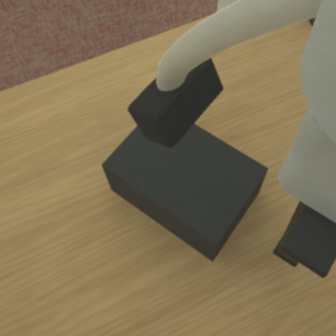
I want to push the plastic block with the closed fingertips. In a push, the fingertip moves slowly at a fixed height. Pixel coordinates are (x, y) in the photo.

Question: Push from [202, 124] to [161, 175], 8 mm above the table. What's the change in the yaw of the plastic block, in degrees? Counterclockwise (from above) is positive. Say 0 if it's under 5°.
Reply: 29
